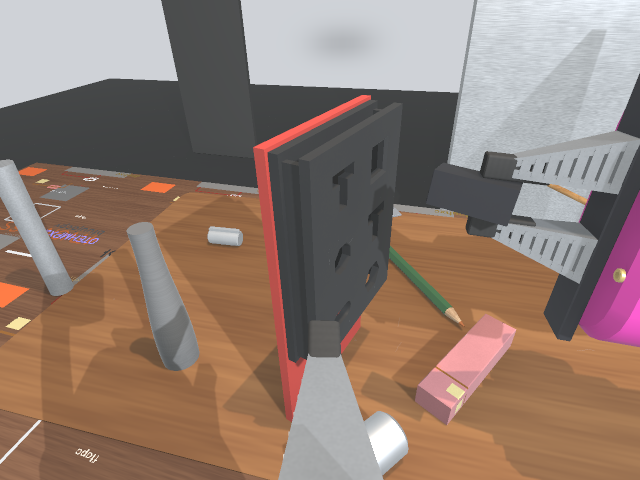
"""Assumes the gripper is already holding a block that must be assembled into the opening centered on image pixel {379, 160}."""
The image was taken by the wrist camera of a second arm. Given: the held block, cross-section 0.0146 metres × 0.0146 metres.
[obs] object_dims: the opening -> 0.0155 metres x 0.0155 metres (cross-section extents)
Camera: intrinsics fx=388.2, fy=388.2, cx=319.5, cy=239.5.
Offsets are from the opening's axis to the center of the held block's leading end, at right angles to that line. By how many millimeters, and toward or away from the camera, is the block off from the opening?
11.6 mm toward the camera.
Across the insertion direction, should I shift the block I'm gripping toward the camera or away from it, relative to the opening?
I should shift it away from the camera.
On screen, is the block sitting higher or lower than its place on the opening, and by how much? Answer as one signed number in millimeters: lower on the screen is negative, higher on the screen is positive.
-5.0 mm
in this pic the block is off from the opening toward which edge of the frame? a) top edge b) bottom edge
b
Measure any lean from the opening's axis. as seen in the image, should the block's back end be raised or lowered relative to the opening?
it should be raised.
